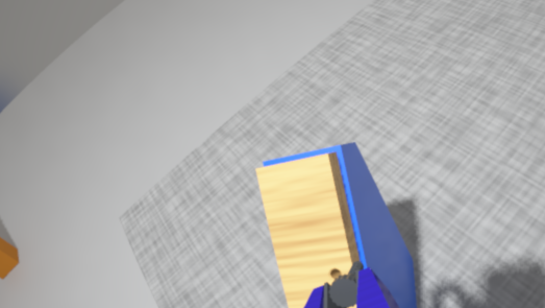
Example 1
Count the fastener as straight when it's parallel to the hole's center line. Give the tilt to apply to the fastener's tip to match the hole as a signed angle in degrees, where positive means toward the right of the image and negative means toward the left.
+2.0°

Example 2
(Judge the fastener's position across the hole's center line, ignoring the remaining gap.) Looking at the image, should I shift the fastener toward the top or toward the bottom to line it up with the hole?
Shift it toward the bottom of the image.

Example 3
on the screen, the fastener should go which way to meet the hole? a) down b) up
a

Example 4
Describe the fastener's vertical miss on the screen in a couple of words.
Too far up

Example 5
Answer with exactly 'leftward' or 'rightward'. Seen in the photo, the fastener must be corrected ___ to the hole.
leftward

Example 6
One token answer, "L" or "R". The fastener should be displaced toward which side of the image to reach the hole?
L

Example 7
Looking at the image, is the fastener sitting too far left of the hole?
No

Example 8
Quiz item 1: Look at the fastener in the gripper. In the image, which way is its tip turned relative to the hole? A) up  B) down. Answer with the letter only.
A

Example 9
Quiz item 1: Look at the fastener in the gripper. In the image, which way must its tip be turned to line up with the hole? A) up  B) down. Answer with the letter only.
B
